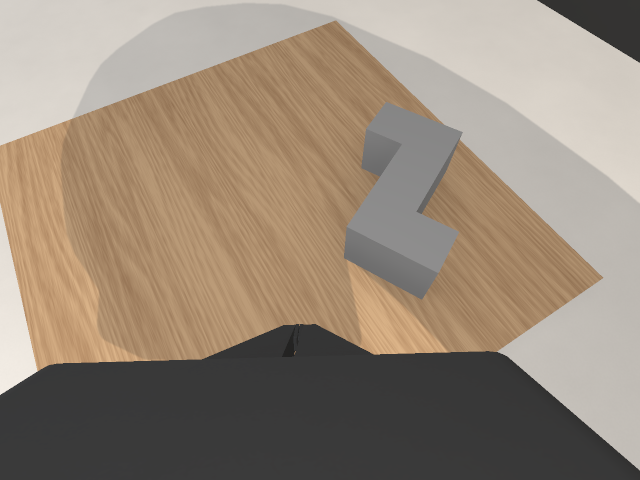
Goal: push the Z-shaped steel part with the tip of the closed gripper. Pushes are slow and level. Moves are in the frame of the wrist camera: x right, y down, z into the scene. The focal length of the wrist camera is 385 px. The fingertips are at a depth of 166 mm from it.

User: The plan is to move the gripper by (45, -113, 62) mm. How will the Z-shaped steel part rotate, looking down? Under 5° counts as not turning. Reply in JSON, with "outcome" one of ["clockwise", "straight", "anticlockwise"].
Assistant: {"outcome": "clockwise"}

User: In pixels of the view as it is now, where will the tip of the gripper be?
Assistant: (381, 115)

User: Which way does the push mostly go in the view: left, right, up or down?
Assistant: up

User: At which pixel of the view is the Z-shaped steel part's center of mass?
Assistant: (403, 195)

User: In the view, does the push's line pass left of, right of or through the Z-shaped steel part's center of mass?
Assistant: Left of it

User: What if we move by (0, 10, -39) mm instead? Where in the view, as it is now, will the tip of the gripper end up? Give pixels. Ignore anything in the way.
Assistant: (293, 387)

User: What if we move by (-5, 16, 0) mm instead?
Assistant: (287, 366)

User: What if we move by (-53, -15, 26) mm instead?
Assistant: (196, 287)

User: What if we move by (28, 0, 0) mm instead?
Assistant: (365, 330)

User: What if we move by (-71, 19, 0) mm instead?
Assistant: (136, 373)

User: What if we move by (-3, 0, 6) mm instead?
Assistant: (294, 326)
